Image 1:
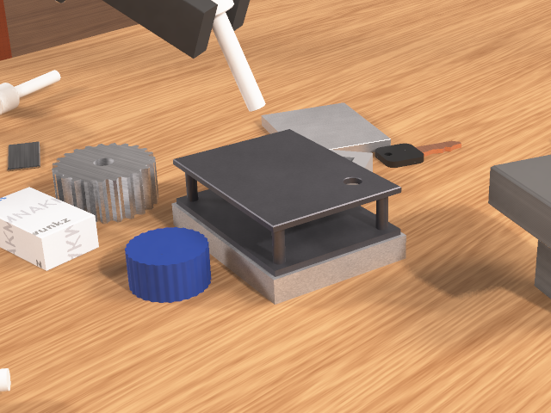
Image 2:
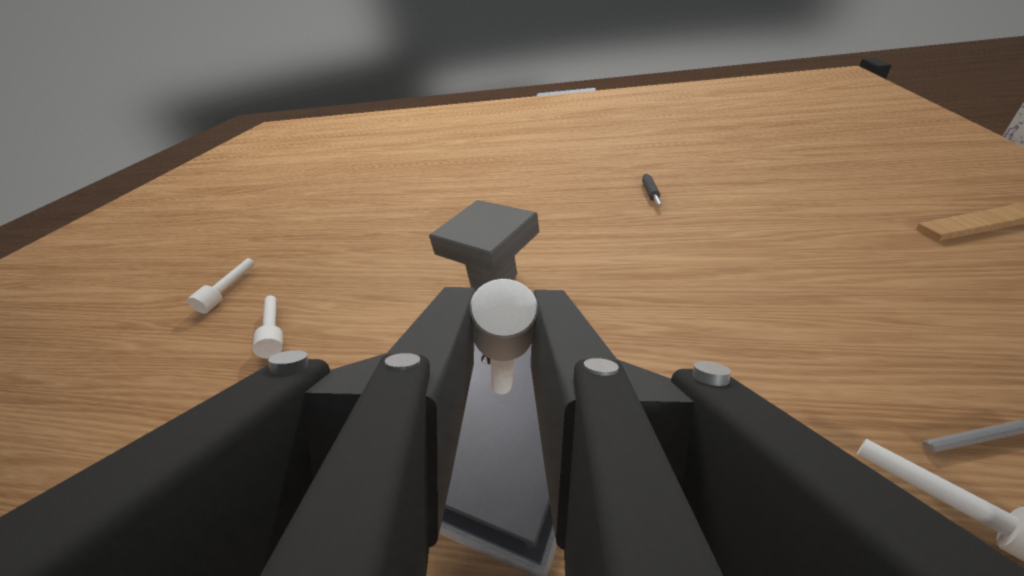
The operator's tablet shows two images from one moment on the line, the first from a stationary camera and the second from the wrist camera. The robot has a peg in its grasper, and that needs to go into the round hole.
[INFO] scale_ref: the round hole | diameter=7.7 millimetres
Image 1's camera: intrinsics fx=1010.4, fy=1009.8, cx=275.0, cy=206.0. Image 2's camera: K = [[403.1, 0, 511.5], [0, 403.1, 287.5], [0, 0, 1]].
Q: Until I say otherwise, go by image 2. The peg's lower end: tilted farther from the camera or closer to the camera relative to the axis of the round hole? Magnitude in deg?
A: farther, 20°

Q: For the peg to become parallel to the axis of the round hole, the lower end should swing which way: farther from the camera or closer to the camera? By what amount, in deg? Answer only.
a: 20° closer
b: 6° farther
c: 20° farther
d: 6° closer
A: a

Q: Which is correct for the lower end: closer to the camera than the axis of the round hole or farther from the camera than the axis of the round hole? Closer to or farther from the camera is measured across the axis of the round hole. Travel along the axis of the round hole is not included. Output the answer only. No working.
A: closer

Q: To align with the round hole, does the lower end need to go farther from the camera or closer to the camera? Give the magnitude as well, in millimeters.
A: farther, 40.3 mm

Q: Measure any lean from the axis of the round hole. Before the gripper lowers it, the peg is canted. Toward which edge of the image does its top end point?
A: Right

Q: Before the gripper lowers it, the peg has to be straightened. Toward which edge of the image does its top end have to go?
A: Left
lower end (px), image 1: (257, 107)
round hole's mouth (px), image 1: (352, 181)
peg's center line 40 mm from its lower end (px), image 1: (217, 17)
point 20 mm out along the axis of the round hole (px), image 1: (352, 135)
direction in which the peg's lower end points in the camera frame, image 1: [0.39, 0.86, 0.34]
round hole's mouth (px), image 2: (489, 357)
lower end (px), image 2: (501, 384)
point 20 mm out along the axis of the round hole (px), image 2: (481, 328)
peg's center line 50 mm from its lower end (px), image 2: (503, 319)
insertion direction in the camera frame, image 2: [0.13, 0.77, 0.63]
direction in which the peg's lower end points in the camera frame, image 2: [-0.03, 0.53, 0.85]
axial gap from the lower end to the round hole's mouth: 29.0 mm
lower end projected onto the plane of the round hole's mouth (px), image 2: (512, 428)
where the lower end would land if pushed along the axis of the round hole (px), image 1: (260, 171)

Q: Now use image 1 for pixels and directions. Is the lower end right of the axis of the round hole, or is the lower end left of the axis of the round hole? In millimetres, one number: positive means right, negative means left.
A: -38.4

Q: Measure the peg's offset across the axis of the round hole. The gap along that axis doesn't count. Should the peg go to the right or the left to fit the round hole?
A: It should go to the right.
